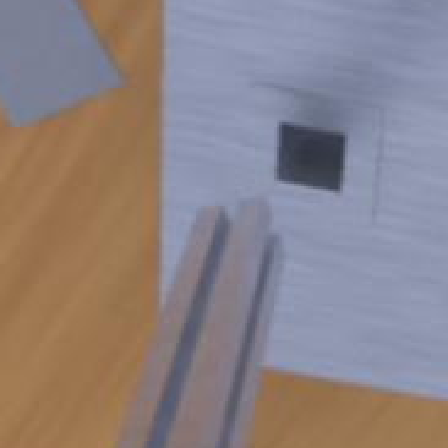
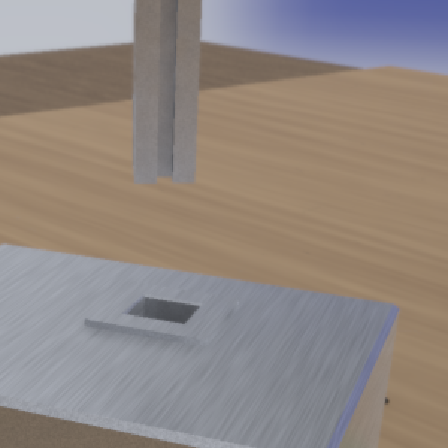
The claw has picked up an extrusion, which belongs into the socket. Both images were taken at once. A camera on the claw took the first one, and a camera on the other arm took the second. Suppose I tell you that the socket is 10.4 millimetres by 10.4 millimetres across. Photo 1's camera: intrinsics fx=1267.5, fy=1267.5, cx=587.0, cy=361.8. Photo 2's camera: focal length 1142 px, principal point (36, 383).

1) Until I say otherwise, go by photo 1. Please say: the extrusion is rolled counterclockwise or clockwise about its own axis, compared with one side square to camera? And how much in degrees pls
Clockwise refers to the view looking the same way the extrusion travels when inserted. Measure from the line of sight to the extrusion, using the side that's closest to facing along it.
Counterclockwise, 33°
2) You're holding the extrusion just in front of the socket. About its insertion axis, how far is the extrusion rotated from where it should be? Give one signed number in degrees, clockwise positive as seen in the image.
-22°
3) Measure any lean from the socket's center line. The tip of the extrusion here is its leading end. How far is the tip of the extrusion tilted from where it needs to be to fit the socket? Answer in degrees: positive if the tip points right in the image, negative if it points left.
-8°
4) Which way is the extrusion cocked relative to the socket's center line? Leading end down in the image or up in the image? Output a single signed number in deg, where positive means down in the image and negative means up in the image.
-1
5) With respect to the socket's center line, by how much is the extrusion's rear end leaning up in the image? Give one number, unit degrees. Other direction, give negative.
-1
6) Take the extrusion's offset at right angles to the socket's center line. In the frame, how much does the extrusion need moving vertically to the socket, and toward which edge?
2 mm, toward the top edge
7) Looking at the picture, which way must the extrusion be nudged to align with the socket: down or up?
Up
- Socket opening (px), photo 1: (310, 159)
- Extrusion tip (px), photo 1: (242, 231)
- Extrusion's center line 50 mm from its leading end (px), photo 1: (188, 426)
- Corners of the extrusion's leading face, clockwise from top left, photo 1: (198, 209), (264, 194), (286, 253), (221, 267)
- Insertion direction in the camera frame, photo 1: [0.04, -0.52, 0.85]
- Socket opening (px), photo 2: (163, 308)
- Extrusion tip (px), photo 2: (163, 172)
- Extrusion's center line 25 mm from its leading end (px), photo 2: (166, 23)
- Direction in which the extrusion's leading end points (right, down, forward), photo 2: [0.04, 0.85, 0.53]
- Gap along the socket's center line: 23 mm
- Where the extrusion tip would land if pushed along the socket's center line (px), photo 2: (154, 297)
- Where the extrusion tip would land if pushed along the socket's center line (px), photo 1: (281, 171)
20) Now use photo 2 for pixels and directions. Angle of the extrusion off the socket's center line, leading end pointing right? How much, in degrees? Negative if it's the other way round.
2
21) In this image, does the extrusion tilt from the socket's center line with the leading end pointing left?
No
